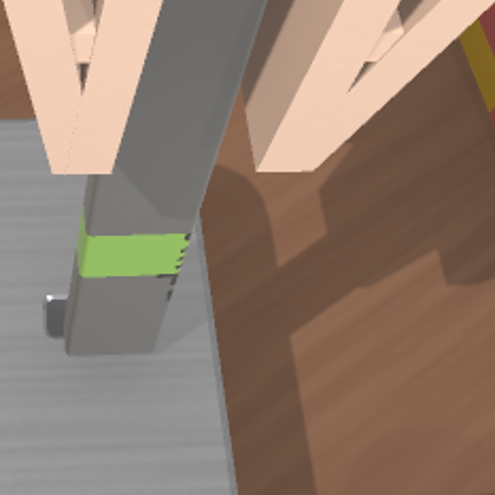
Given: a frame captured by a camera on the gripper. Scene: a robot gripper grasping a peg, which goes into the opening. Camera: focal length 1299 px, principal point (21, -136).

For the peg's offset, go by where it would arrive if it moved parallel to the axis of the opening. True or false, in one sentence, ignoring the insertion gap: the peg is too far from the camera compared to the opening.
False, it is not too far from the camera.

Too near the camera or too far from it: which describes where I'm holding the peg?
Too near the camera.

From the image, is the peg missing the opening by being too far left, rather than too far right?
No
